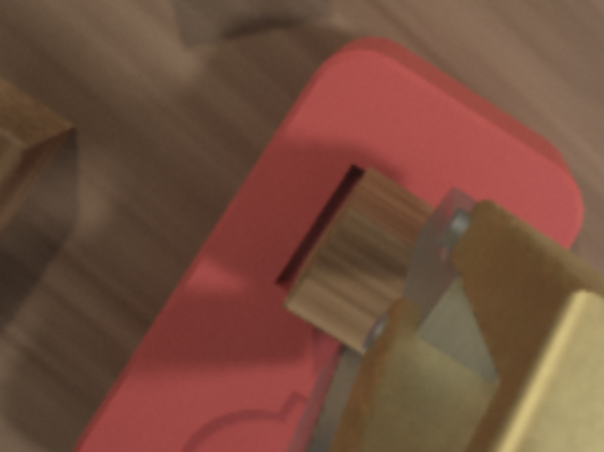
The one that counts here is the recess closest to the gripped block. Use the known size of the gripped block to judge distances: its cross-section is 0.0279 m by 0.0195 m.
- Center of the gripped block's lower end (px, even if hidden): (408, 253)
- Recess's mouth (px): (396, 274)
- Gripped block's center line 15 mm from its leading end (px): (397, 290)
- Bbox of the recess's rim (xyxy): [274, 163, 517, 381]
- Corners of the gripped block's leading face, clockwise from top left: (371, 169), (502, 253), (443, 332), (315, 252)
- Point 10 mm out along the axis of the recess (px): (392, 294)
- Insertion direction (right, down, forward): [-0.05, -0.17, 0.98]
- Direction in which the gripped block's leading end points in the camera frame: [0.01, -0.25, 0.97]
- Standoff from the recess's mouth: 1.2 mm
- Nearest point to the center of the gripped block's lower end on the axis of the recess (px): (395, 276)
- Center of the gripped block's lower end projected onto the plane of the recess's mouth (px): (408, 250)
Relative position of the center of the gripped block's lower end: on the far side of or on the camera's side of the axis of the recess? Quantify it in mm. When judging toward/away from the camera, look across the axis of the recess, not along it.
Camera's side, 4.6 mm
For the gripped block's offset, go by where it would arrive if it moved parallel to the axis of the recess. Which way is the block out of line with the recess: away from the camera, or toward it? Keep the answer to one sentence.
It is out of line toward the camera.
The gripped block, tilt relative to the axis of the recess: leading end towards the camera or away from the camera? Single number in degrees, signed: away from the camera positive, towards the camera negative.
-6
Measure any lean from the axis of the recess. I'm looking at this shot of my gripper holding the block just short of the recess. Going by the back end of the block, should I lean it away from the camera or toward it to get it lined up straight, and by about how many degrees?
Toward the camera, 6°
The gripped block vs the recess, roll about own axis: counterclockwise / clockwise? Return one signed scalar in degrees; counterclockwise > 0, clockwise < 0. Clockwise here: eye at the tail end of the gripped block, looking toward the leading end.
-1
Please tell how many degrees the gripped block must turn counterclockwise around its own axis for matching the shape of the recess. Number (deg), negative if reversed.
1
